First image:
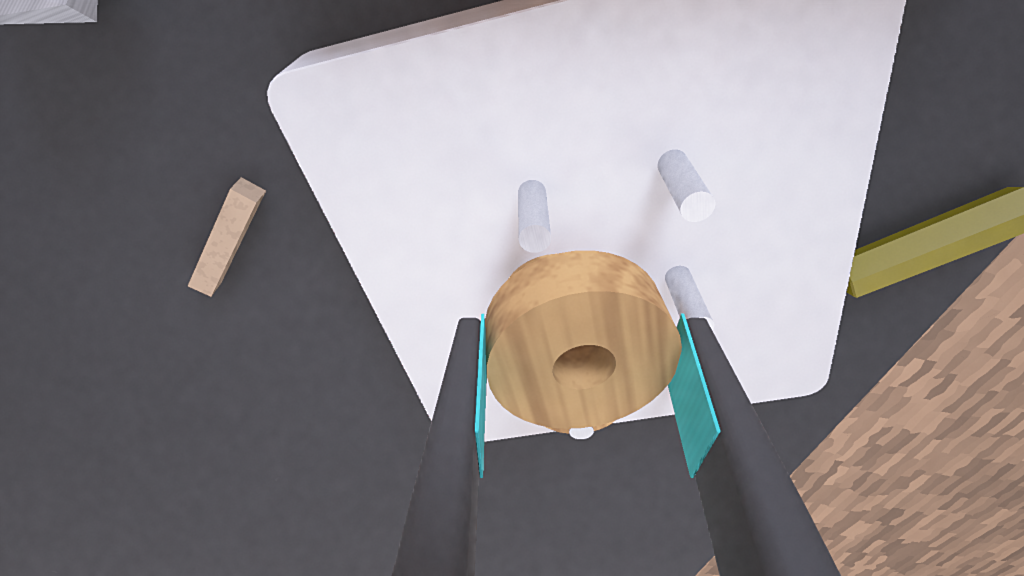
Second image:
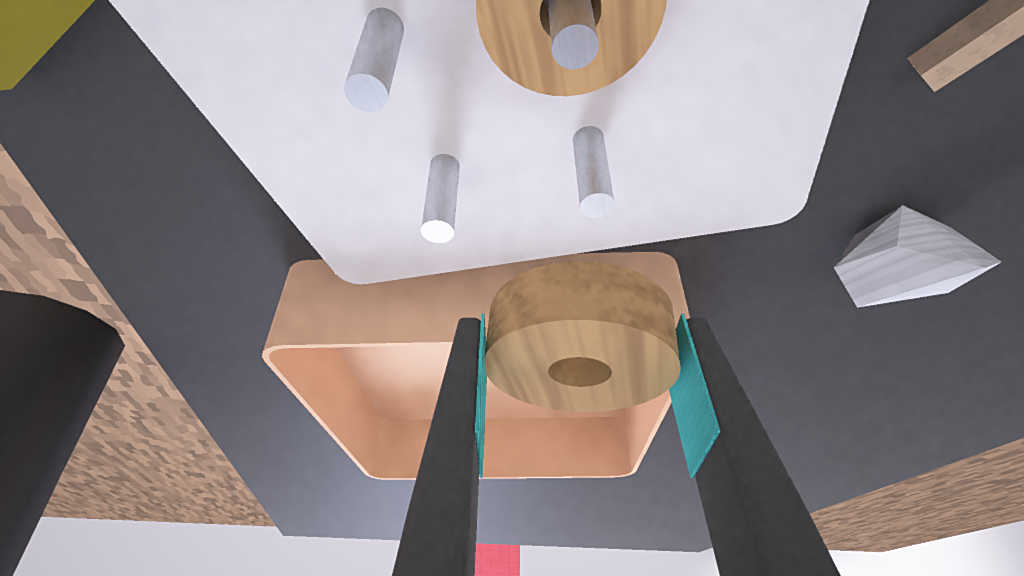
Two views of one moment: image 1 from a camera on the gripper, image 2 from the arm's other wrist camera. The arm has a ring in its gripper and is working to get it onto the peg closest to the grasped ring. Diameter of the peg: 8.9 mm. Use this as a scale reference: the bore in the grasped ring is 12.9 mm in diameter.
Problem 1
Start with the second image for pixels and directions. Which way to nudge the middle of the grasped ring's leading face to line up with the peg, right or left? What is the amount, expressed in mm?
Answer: Right, 7.0 mm
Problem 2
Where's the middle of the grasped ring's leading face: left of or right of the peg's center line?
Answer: Left
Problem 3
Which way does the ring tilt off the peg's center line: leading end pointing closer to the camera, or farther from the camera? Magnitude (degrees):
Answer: Farther, 1°
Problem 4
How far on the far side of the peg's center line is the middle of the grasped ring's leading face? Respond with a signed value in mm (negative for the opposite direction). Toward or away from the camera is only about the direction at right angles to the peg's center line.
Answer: -1.6
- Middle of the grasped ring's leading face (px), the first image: (573, 323)
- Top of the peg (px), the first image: (535, 239)
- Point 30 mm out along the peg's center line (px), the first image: (539, 309)
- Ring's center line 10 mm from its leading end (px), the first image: (581, 355)
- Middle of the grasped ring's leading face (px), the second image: (579, 317)
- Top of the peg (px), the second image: (597, 206)
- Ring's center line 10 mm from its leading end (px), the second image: (579, 358)
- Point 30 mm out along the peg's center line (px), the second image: (610, 302)
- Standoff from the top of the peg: 34.3 mm
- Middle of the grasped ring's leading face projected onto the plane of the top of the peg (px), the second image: (569, 205)
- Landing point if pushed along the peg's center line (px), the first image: (561, 239)
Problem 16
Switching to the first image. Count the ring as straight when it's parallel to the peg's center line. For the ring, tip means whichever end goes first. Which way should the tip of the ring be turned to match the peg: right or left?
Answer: Right
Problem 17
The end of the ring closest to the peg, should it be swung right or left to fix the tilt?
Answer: It should be swung right.
